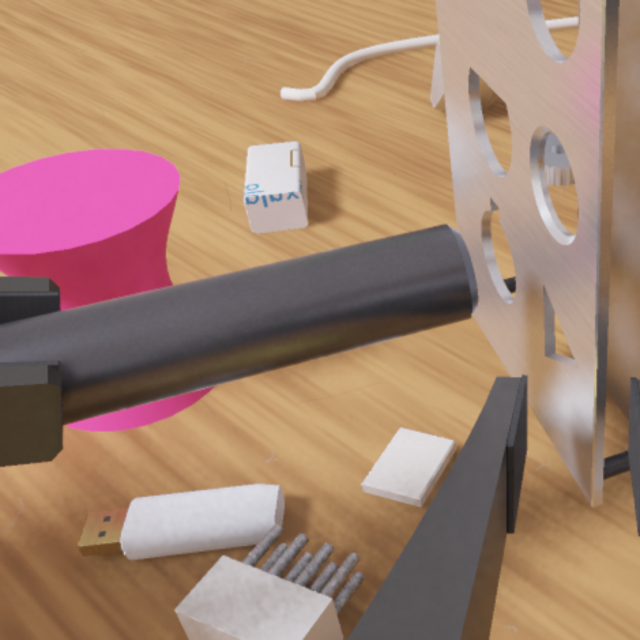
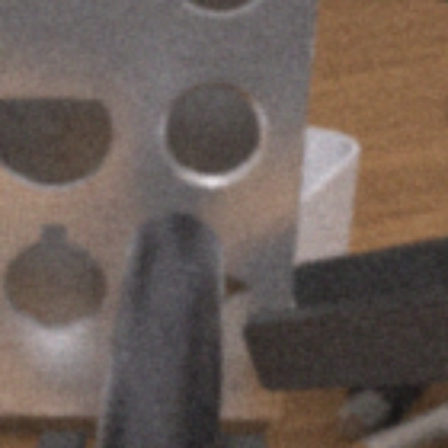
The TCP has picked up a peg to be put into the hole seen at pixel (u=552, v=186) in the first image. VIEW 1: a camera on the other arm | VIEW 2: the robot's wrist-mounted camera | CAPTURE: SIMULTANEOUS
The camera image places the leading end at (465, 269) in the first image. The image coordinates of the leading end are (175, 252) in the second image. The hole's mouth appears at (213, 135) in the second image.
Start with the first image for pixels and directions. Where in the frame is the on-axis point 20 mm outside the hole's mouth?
(459, 207)

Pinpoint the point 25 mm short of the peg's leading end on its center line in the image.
(351, 297)

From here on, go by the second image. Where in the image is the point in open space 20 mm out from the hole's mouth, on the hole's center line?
(216, 170)

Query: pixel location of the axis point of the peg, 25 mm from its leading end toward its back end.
(170, 310)

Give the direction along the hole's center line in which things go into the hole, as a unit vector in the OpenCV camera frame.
[0.01, -0.53, 0.85]

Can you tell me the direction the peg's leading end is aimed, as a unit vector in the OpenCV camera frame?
[0.06, -0.55, 0.83]

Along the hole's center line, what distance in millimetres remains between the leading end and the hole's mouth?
17.4 mm

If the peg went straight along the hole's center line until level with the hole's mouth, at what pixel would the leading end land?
(175, 218)

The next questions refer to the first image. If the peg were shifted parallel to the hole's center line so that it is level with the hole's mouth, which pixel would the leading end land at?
(539, 251)

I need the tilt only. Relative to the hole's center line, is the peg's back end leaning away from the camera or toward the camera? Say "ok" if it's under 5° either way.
ok

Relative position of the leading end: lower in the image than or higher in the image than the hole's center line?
Lower

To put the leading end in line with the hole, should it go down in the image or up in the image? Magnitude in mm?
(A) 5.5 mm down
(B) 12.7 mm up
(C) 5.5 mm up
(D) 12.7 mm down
B

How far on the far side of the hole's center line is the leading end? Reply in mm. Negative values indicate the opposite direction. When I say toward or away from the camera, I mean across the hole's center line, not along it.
17.7

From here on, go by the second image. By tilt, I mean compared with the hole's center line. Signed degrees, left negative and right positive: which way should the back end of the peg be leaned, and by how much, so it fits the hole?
+3°

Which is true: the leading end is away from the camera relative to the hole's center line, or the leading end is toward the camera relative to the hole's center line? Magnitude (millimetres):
19.7 mm away

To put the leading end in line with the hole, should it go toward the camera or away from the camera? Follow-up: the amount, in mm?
19.7 mm toward

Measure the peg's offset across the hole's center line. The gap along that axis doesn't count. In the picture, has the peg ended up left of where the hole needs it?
Yes

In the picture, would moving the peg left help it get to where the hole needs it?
No
